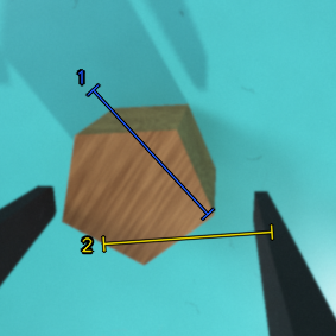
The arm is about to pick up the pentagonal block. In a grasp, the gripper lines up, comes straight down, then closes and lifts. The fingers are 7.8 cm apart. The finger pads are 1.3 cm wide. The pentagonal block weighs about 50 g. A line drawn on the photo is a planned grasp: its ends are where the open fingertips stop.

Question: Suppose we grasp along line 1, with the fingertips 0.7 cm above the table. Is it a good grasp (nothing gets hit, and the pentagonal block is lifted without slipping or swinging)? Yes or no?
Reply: Yes
